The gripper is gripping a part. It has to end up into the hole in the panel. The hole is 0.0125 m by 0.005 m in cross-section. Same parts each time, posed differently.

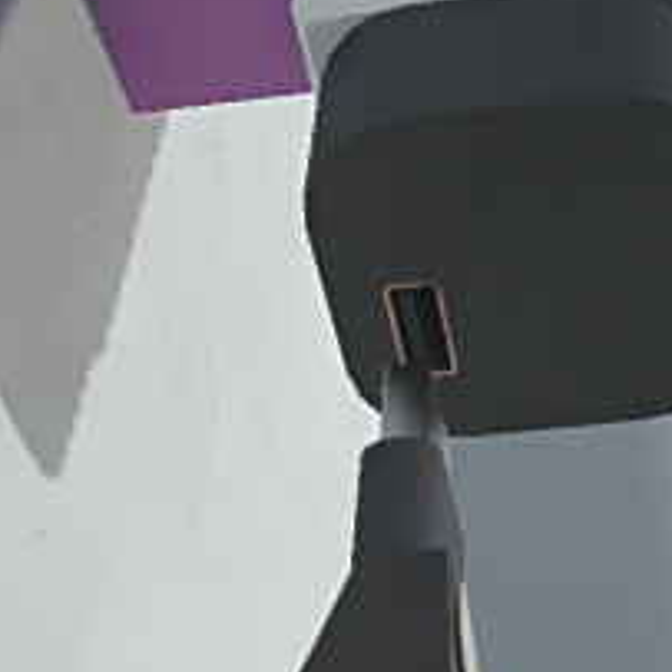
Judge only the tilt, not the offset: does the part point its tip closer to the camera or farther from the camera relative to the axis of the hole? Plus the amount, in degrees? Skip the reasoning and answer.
0°

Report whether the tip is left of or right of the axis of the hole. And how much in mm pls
0.0 mm
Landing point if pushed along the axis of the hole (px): (421, 330)
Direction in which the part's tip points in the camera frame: [0.00, -0.65, 0.76]

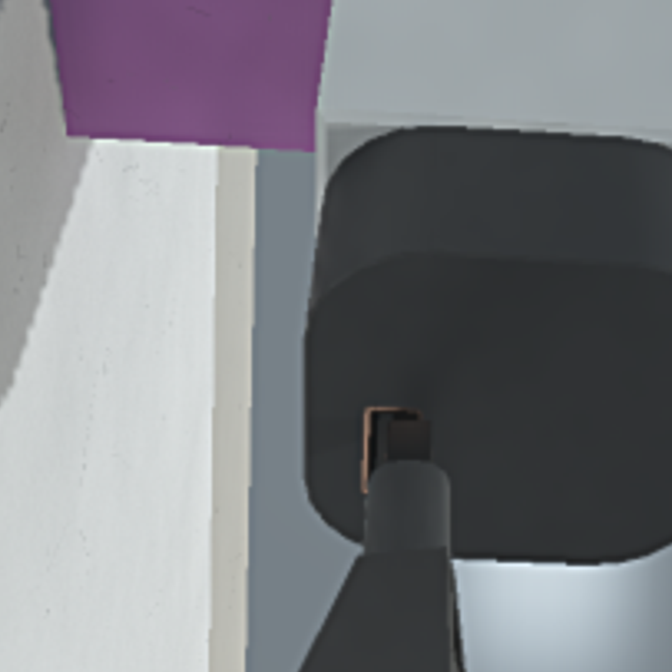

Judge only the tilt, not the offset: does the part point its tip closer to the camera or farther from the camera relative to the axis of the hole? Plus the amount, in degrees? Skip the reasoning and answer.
16° farther

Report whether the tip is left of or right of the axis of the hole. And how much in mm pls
2.1 mm right
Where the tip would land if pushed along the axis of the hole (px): (411, 456)
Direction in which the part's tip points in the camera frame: [-0.04, -0.41, 0.91]

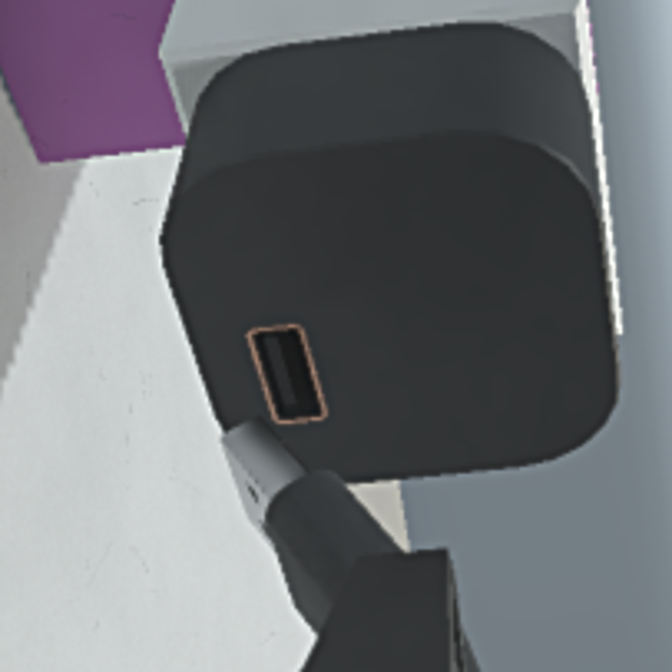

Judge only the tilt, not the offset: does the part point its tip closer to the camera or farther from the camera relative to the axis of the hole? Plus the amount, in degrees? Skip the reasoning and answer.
11° farther

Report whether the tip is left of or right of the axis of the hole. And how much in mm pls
2.1 mm left
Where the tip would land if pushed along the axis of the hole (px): (266, 381)
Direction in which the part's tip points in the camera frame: [-0.57, -0.47, 0.67]

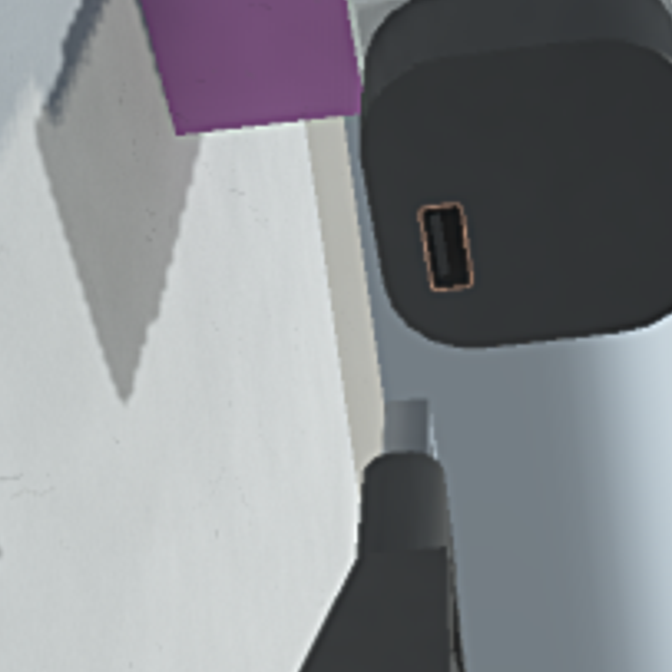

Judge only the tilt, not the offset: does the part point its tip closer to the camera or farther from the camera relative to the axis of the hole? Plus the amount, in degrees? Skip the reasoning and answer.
4° farther

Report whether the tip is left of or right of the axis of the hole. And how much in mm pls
3.9 mm left
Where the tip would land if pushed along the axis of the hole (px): (415, 200)
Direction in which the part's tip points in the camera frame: [-0.03, -0.49, 0.87]

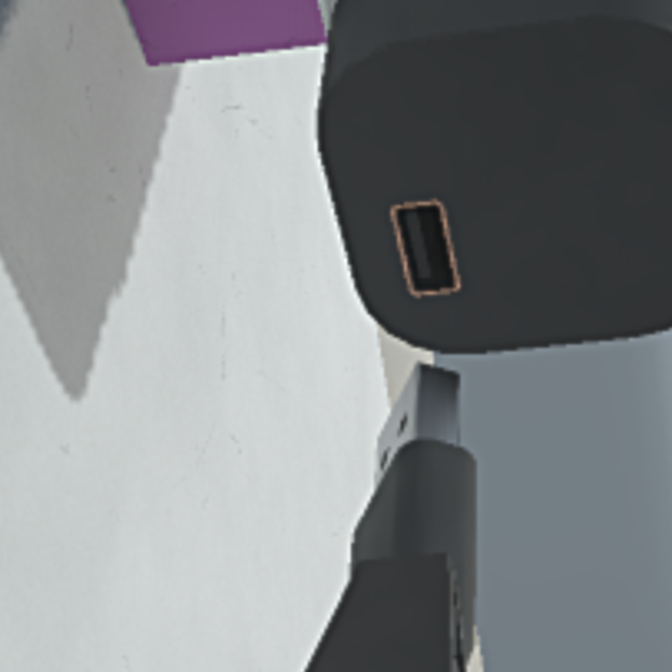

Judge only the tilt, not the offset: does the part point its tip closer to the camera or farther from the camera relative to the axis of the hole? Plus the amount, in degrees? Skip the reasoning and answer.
0°

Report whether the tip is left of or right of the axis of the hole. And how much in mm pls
0.1 mm left
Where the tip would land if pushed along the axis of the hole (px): (425, 249)
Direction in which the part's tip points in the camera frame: [0.00, -0.65, 0.76]

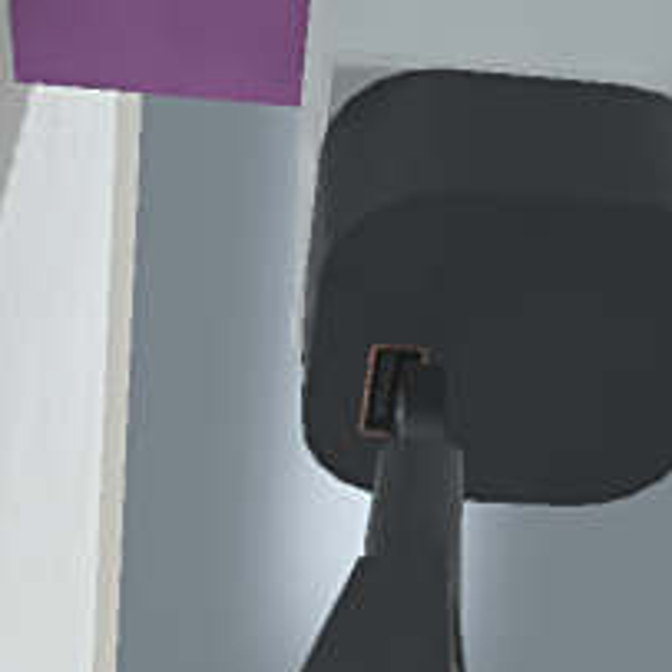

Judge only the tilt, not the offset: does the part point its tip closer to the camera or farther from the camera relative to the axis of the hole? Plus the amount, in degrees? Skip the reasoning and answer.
1° farther

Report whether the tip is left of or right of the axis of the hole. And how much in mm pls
2.4 mm right
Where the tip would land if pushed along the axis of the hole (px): (415, 362)
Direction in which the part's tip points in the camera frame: [0.00, -0.65, 0.76]

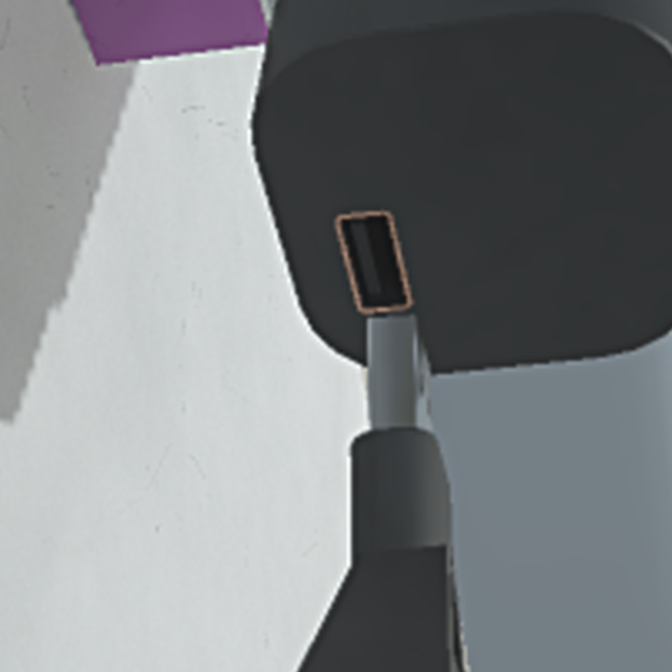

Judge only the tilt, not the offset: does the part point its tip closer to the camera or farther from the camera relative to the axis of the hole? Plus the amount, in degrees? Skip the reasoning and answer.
21° closer

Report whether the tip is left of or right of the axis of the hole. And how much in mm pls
3.0 mm right
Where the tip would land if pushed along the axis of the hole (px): (405, 239)
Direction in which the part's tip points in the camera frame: [-0.05, -0.88, 0.48]

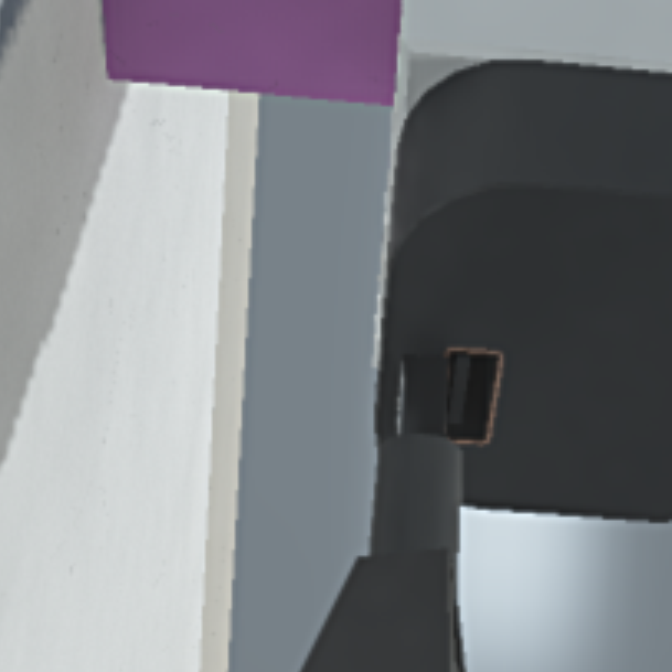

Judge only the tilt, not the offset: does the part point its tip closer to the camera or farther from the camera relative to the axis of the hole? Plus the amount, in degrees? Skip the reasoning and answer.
2° closer

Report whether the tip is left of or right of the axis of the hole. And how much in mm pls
4.6 mm left
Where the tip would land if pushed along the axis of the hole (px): (421, 392)
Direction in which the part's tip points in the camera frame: [0.01, -0.68, 0.73]
